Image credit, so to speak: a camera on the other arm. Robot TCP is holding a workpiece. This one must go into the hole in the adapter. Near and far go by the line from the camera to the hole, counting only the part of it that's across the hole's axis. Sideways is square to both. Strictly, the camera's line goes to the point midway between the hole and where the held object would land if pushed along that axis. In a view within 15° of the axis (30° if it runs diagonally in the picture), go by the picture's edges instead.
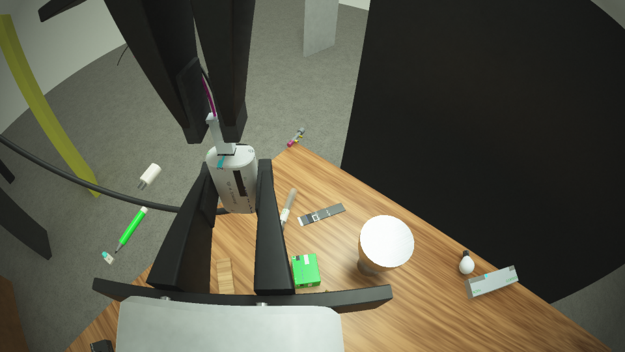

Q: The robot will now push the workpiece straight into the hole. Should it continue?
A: Yes. It's lined up and straight, so guide it straight in.

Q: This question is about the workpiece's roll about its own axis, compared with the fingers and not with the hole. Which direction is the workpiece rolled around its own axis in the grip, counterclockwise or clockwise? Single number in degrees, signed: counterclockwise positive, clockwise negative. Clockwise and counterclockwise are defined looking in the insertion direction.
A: 0.0

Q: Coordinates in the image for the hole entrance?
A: [226, 151]

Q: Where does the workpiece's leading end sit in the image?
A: [226, 150]

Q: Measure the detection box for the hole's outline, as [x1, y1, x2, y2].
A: [217, 147, 236, 155]

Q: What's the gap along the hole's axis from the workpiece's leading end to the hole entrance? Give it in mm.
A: 0.7 mm

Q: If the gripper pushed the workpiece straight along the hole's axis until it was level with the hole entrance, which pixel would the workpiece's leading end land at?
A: [227, 151]
